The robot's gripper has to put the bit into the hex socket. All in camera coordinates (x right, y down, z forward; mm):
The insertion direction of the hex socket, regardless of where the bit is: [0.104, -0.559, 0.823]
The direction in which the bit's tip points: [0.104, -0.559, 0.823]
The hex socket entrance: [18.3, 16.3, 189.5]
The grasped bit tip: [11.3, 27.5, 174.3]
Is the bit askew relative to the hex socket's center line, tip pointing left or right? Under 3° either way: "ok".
ok

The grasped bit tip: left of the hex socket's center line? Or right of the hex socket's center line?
Left

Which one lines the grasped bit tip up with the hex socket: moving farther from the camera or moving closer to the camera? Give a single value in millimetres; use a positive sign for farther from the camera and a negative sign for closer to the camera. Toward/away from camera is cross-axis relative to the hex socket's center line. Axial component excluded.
-0.7
